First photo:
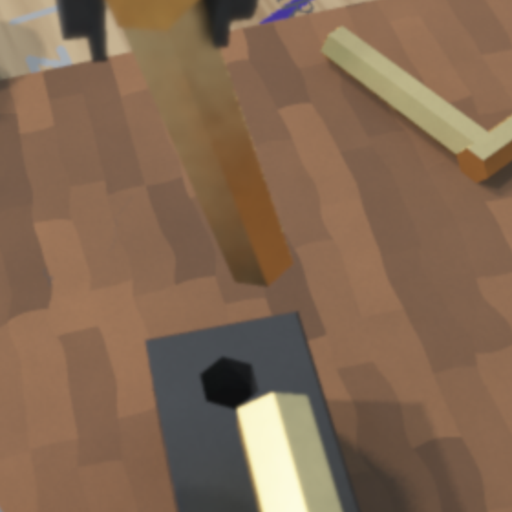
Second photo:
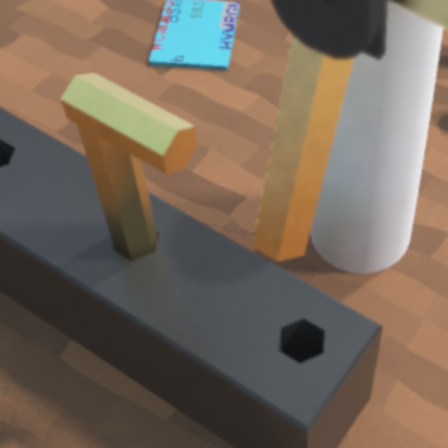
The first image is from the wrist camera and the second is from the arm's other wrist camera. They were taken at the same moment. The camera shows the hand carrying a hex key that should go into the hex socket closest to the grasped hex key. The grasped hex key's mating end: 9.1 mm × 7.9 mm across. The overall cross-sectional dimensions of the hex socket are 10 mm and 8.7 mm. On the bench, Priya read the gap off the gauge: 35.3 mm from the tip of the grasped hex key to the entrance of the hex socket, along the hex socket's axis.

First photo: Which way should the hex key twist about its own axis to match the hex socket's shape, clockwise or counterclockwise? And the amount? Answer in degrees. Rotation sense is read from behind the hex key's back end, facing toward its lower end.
0°

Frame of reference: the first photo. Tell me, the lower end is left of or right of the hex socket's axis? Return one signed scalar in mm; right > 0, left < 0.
4.5

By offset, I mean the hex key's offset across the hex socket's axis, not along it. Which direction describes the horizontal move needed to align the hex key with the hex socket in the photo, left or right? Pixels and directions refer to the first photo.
Left

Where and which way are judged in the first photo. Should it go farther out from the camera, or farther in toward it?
Farther out from the camera, 0.7 mm.

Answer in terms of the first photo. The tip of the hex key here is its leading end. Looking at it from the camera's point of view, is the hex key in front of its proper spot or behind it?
front
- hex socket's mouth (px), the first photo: (229, 382)
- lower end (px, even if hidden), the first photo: (260, 261)
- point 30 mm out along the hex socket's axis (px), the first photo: (226, 279)
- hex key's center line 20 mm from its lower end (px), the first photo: (223, 165)
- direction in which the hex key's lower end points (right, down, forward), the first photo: [0.30, 0.55, 0.78]
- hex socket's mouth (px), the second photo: (301, 340)
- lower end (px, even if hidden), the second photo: (279, 243)
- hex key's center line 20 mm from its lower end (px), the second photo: (301, 141)
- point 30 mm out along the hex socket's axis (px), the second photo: (303, 249)
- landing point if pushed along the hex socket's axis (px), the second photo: (281, 352)
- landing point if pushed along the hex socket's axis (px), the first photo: (257, 387)
